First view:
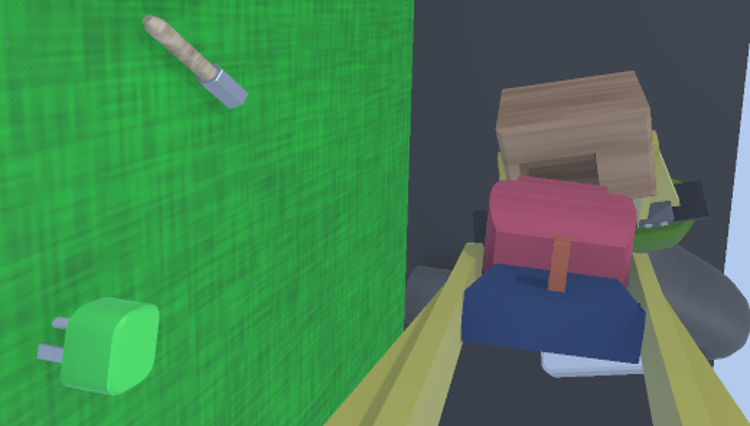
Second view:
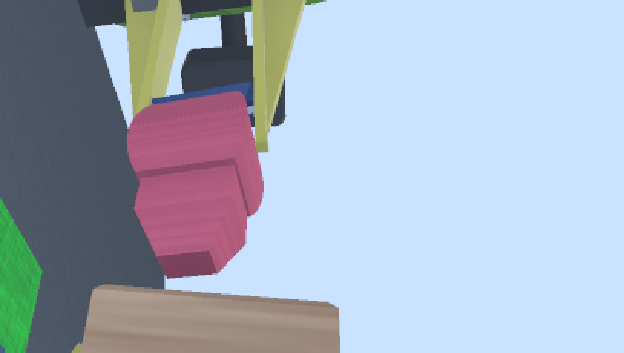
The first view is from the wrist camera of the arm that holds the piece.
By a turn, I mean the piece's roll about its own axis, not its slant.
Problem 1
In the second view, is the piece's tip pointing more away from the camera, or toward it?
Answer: toward

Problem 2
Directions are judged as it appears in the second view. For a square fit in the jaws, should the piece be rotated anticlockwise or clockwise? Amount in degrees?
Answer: clockwise, 4°
